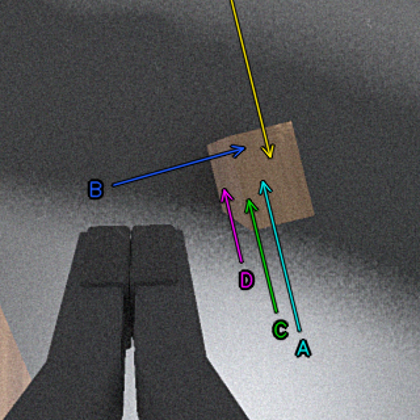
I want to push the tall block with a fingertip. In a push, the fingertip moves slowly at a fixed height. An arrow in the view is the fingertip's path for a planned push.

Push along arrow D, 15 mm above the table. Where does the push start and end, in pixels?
From (241, 261) to (224, 190)

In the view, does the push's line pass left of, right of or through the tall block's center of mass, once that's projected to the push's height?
Left of it

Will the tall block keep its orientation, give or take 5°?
No
